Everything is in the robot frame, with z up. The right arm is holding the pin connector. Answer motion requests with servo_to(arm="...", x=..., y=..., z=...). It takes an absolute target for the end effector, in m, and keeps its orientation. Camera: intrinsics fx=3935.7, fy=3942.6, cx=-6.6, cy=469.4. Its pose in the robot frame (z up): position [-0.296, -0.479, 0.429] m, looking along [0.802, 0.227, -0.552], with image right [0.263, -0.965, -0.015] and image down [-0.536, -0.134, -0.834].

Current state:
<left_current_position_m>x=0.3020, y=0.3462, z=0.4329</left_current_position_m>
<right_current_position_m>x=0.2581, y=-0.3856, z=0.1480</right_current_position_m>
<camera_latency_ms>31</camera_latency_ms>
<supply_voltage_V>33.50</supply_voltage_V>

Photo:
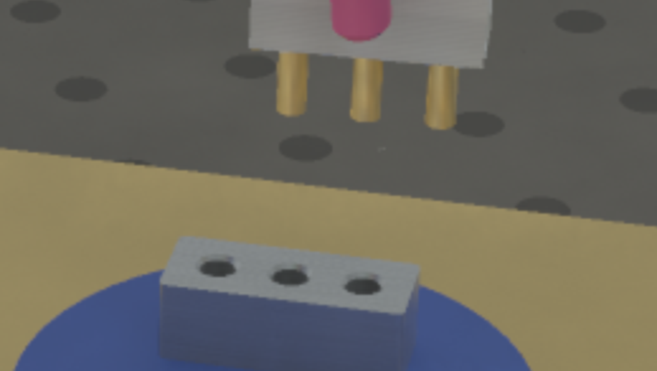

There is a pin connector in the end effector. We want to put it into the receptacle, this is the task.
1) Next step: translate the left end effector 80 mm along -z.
servo_to(arm="left", x=0.3020, y=0.3462, z=0.3529)
